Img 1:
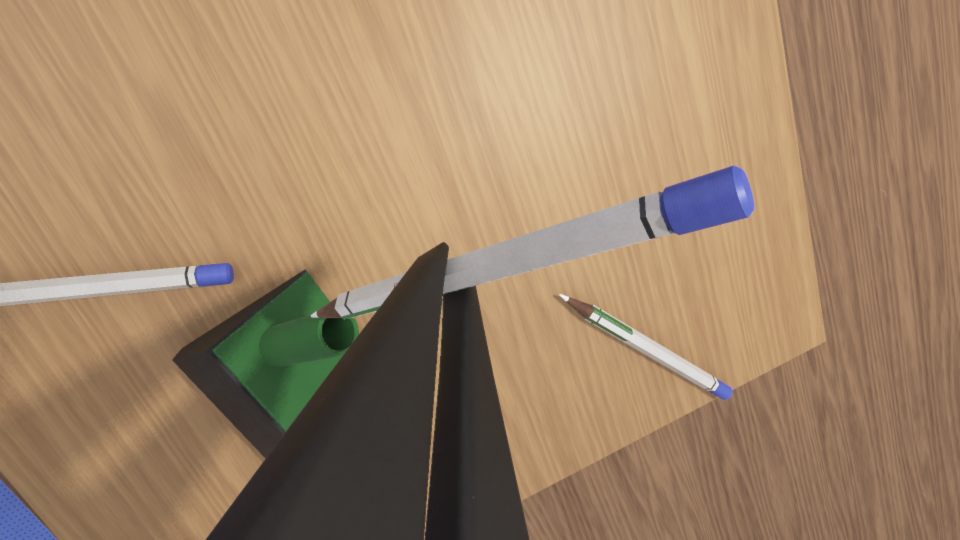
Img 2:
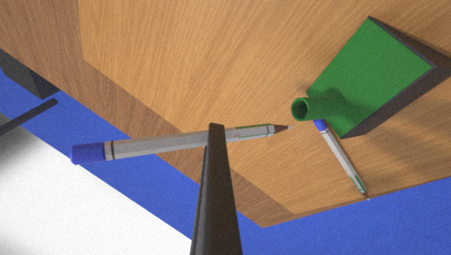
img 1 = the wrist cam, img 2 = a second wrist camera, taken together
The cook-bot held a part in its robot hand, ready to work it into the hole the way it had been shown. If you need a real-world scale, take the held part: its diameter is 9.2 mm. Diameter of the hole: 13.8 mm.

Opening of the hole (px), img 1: (339, 331)
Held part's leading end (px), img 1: (311, 316)
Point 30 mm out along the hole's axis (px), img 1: (394, 318)
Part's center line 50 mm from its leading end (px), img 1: (411, 287)
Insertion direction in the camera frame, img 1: [-0.75, 0.22, 0.62]
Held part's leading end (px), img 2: (292, 126)
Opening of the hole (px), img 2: (299, 109)
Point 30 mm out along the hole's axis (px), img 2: (265, 112)
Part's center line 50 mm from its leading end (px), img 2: (233, 134)
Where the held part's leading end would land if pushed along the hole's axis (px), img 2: (294, 126)
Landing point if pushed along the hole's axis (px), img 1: (307, 317)
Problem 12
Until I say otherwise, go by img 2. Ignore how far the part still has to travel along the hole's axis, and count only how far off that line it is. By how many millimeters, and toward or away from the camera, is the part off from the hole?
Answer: 6.1 mm away from the camera.
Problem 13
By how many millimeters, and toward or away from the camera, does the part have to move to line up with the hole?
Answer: 6.1 mm toward the camera.
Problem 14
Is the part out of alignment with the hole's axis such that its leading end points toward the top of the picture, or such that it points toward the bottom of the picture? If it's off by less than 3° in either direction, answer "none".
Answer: none
